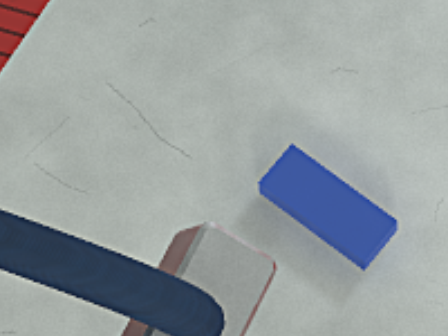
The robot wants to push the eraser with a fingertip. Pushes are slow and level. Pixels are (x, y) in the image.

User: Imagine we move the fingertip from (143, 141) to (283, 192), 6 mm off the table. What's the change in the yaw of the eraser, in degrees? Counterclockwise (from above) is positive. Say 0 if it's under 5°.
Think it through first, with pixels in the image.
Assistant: In the image, it goes mostly right.
The center of mass is at (327, 206).
The push's line passes through the center of mass.
Pushing right, through the center of mass, slides it with almost no turn.
Answer: 0
